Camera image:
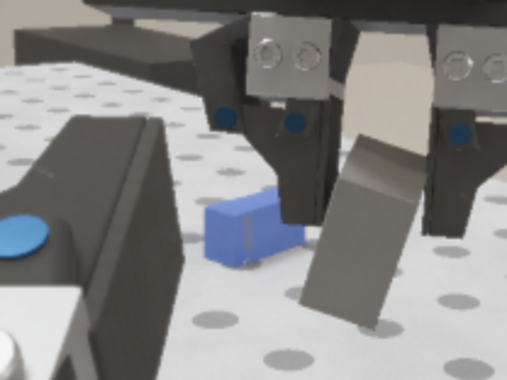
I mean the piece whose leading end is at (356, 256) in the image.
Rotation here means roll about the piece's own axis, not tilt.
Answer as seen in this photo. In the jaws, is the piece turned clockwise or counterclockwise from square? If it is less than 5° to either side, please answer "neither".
clockwise
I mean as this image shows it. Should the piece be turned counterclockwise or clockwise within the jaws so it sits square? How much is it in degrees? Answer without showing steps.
15° counterclockwise
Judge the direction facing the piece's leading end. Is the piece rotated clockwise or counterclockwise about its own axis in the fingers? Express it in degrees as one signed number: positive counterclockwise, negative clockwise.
-15
